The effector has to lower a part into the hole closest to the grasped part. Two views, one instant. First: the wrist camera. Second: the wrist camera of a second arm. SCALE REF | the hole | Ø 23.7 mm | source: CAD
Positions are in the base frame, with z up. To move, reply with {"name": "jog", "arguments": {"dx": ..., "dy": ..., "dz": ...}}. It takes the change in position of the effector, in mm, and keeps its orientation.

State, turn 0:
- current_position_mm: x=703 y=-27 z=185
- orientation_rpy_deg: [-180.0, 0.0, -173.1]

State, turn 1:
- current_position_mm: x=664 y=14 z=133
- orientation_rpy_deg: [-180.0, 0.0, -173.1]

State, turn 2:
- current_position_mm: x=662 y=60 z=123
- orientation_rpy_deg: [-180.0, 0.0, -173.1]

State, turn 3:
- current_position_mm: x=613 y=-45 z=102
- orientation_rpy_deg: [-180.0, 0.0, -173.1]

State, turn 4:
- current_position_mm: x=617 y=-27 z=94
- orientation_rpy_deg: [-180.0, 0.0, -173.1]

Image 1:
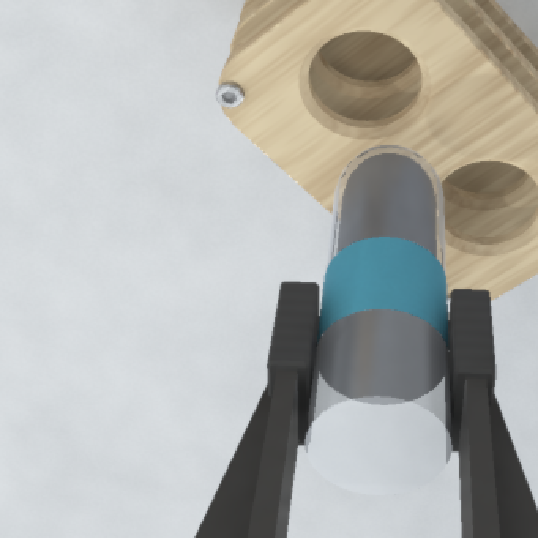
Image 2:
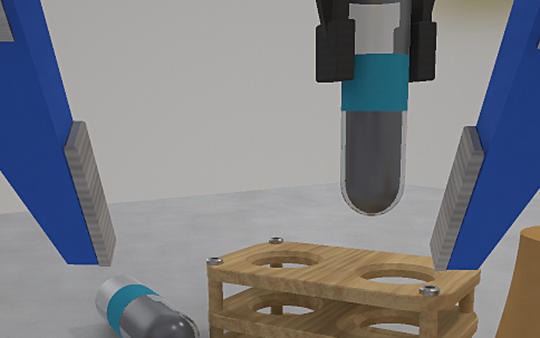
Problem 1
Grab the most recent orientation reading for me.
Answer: [-180.0, 0.0, -173.1]
